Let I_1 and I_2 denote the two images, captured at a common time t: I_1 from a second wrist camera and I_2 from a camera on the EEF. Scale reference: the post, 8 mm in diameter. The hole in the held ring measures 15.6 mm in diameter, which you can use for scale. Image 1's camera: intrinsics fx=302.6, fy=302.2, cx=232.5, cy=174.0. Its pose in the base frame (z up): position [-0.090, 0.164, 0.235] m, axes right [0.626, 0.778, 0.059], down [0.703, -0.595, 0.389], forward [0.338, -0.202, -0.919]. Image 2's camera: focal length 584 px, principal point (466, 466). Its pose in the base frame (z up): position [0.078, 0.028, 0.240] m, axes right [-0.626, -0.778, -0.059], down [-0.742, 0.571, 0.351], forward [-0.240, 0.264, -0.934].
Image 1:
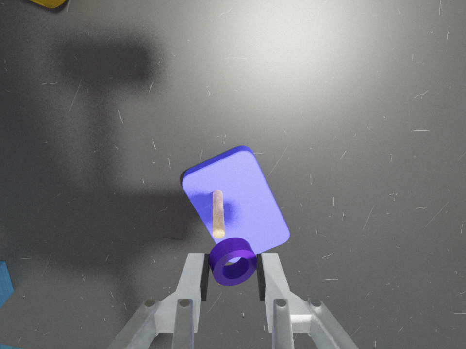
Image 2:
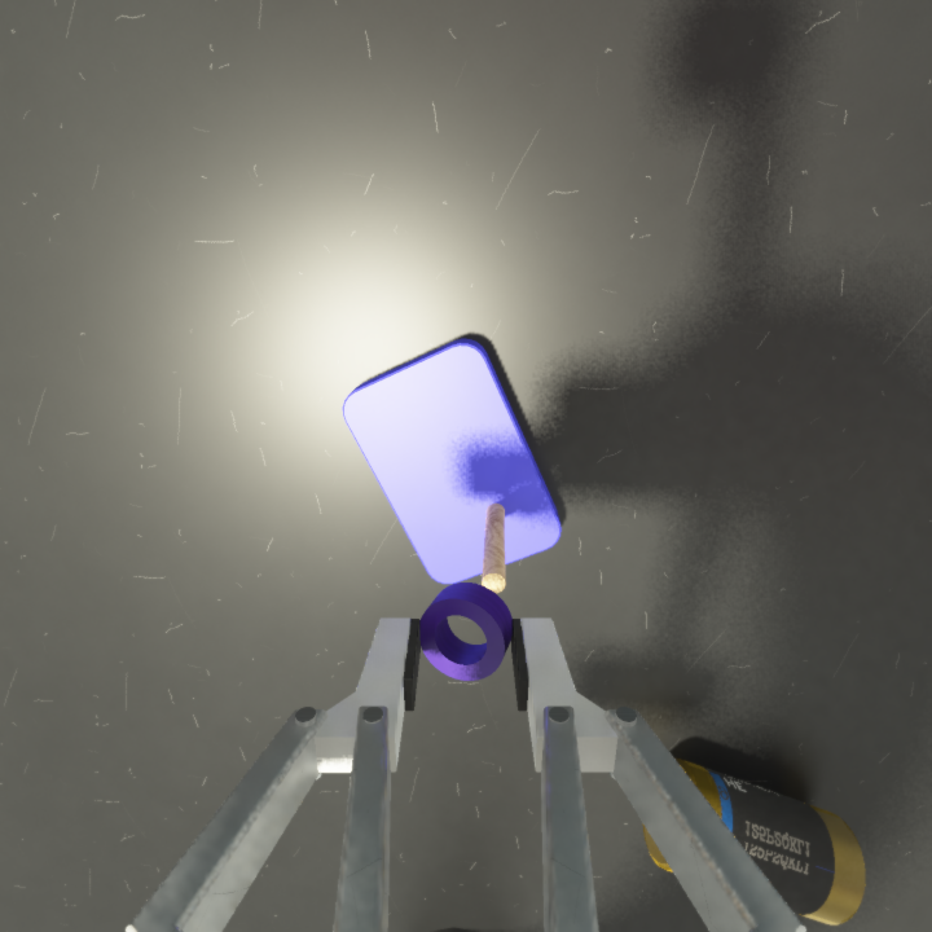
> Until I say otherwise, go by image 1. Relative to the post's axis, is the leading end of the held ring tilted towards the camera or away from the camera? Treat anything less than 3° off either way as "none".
towards
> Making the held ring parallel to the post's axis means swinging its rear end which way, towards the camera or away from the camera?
towards
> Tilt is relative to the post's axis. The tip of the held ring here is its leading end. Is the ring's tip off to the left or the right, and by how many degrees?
The left, 14.4°
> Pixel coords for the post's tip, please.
(218, 233)
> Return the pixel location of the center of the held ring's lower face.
(229, 254)
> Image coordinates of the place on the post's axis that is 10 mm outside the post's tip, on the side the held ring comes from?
(218, 242)
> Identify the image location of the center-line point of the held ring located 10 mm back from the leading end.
(235, 267)
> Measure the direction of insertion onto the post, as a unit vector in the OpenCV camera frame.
[-0.06, -0.39, 0.92]
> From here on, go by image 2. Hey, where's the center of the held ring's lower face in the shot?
(471, 621)
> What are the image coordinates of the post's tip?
(493, 583)
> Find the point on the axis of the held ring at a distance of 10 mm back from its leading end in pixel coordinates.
(461, 638)
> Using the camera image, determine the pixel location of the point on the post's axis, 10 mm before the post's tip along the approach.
(493, 600)
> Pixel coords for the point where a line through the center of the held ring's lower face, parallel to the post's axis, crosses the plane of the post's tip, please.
(475, 582)
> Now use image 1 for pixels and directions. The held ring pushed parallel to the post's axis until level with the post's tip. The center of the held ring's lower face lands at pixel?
(228, 233)
